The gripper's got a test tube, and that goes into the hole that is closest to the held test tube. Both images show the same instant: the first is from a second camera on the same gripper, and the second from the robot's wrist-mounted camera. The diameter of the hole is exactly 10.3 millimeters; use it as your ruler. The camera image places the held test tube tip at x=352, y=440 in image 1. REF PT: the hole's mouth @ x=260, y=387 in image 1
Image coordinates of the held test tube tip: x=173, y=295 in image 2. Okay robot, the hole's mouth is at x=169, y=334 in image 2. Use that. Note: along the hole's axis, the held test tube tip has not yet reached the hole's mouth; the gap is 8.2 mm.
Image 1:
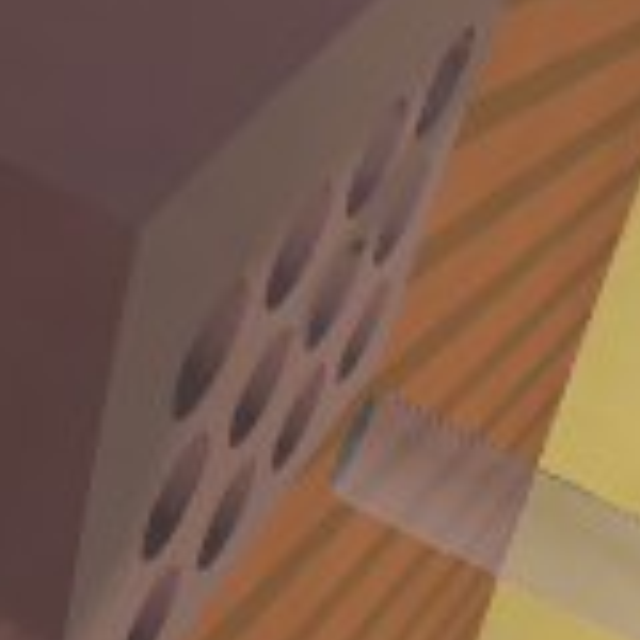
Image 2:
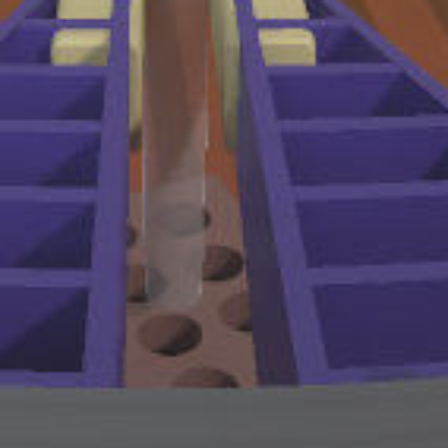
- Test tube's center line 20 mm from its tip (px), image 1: x=589, y=556
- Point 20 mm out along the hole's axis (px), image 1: x=495, y=502
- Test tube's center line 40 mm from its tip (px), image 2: x=175, y=68
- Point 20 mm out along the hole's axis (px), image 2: x=169, y=234
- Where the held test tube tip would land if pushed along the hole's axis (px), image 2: x=172, y=334
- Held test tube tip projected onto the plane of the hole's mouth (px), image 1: x=258, y=393
